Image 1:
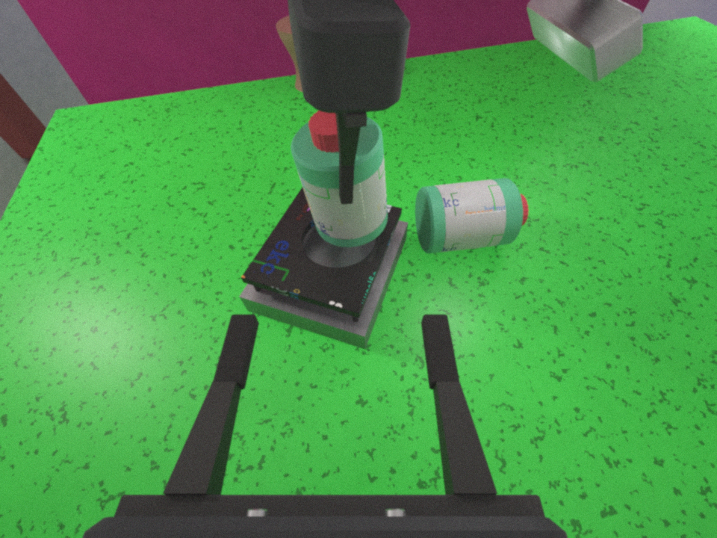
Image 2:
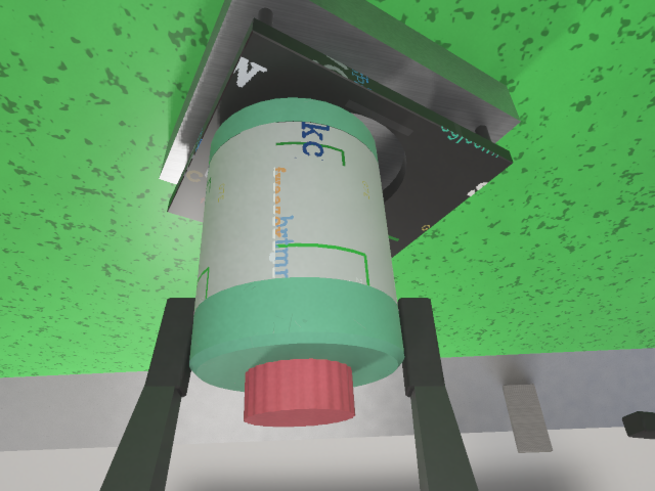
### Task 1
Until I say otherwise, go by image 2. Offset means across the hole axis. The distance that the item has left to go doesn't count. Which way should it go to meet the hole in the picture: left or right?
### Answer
Right

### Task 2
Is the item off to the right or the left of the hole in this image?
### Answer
The left

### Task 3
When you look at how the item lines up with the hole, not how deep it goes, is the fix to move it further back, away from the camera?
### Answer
Yes

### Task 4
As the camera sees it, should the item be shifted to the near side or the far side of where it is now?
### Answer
the far side

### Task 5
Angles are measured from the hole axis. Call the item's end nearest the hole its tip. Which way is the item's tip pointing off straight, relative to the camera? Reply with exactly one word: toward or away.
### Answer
toward

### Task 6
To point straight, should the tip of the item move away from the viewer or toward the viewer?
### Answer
away

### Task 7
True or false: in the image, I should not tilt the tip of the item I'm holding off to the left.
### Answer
True

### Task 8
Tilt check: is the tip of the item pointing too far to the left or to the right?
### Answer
left

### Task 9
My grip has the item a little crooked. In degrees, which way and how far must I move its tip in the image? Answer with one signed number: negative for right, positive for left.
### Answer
-1.7°
